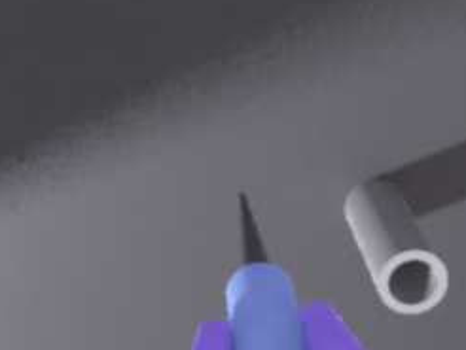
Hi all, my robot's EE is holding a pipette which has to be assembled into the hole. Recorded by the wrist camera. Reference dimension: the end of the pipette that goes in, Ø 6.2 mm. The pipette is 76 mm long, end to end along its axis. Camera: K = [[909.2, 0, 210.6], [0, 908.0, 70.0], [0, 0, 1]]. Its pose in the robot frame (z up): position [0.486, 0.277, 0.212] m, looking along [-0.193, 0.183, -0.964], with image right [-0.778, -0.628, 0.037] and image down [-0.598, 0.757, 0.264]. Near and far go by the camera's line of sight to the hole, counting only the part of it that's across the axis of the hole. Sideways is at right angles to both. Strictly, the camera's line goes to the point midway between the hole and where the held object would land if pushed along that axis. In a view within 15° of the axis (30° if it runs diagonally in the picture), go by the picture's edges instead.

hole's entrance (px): (412, 282)
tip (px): (242, 195)
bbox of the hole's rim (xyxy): [387, 259, 438, 305]
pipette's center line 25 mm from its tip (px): (253, 255)
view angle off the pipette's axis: 26 degrees

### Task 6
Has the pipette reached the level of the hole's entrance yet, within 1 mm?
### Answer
yes
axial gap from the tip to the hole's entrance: 0.2 mm
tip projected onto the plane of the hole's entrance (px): (242, 194)

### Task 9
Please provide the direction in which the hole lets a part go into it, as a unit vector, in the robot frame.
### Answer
[0.00, 0.00, -1.00]

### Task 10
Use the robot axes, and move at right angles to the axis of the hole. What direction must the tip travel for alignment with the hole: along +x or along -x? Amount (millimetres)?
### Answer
41.4 mm -x

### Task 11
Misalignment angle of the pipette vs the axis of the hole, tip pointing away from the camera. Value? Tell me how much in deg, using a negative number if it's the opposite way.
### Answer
-3

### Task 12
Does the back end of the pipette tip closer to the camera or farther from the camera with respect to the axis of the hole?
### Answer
farther

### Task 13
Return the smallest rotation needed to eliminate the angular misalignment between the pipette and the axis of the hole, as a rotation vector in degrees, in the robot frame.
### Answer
[2, 2, 0]

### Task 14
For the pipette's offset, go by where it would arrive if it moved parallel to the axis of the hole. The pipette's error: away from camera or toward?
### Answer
Toward the camera.

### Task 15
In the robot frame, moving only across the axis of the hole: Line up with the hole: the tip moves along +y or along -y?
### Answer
-y
